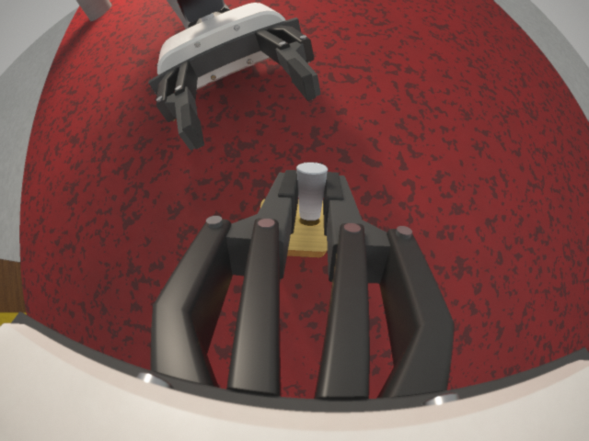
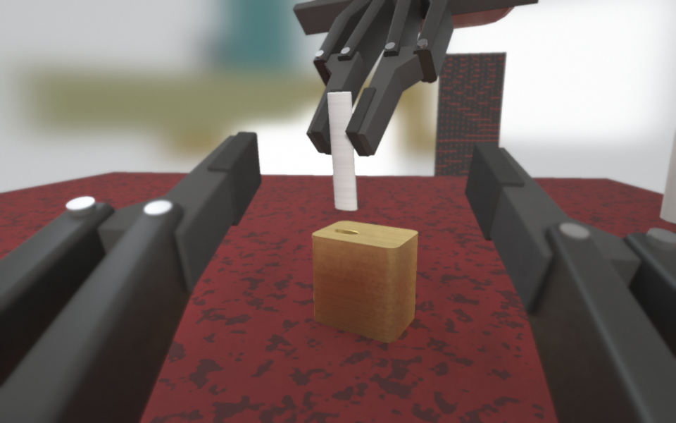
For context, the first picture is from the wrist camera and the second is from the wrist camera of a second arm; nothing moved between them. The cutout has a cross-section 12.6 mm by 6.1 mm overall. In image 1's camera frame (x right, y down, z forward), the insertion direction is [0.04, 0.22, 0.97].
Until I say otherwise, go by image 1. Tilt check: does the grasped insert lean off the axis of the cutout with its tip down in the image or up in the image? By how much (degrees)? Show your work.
Tip at (309, 216)
50 mm back along its center line: (312, 170)
If it were straight, that would be at (311, 184)
The difference has a component of 13.9 px up in the image
At about 2.46 px/mm, that's 13.9 / 2.46 = 5.7 mm
Its back end leans asin(5.7 / 50) = 7° that way, so its tip points down in the image
Answer: 7° down
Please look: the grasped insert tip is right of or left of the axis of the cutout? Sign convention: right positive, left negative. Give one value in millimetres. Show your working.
Tip at (309, 216), cutout at (309, 220)
Gap along the axis ≈ 11.1 mm
Pushed straight in, it lands at (309, 220)
Its miss has a component of 0.0 px right
Scale that way ≈ 1.68 px/mm
Offset = 0.0 / 1.68 = 0.0 mm
Answer: 0.0
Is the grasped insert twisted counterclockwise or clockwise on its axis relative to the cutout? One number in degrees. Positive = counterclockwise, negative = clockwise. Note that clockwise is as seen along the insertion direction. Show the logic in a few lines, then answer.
Across its tip, its midline runs from (300, 215) to (319, 216)
Matched to the cutout, that would run from (300, 215) to (319, 216)
So it's rolled about 0°
Answer: 0
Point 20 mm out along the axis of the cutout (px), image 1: (310, 212)
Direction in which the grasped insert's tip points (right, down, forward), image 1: [0.04, 0.33, 0.94]
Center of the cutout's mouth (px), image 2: (346, 231)
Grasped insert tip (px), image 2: (346, 208)
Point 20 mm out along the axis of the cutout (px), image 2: (346, 190)
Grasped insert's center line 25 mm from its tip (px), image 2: (342, 155)
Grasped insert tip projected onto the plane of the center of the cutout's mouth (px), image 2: (346, 231)
